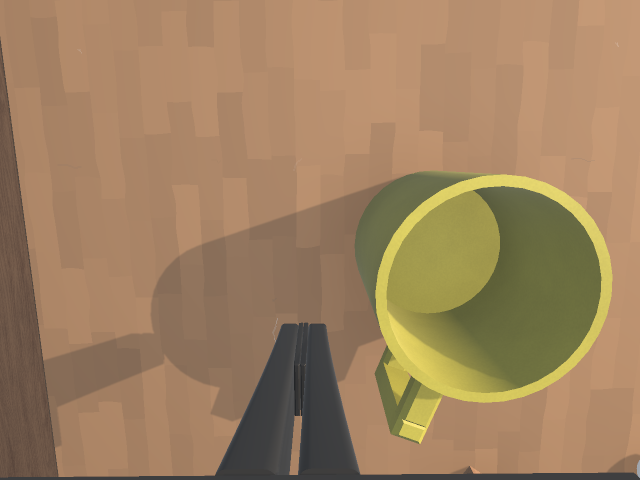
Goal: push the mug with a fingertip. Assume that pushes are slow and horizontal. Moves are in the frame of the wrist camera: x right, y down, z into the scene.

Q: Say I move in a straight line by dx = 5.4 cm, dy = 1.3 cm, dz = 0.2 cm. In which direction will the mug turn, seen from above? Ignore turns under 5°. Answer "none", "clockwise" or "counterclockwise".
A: counterclockwise
